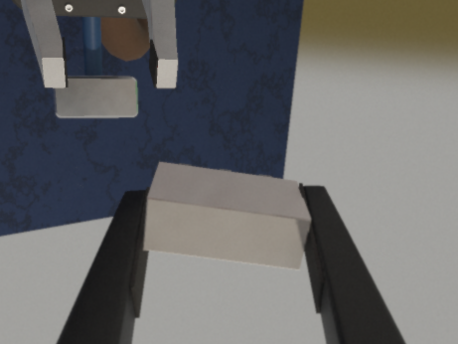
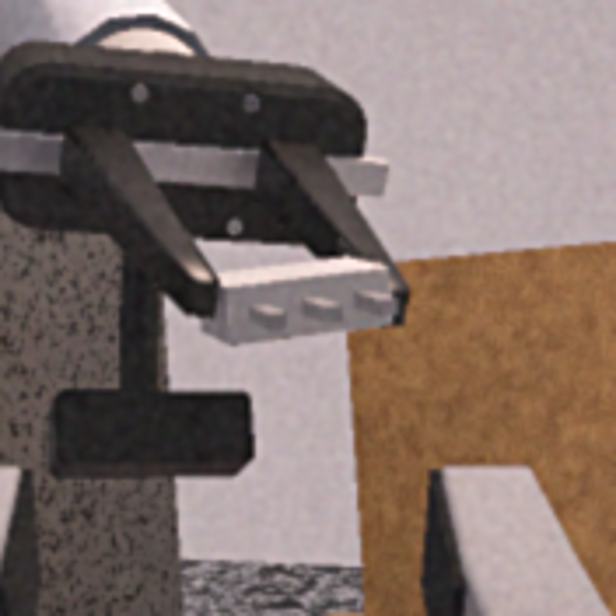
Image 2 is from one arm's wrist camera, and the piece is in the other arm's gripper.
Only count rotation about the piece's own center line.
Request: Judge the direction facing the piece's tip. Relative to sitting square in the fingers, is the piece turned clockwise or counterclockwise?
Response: Counterclockwise
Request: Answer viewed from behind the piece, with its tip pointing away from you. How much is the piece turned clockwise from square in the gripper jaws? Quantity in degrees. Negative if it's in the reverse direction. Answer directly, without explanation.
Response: 10
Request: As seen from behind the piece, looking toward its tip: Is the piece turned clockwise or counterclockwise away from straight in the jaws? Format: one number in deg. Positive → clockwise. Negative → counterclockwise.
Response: 10
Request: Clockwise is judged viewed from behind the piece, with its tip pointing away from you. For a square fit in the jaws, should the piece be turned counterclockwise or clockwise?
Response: Counterclockwise
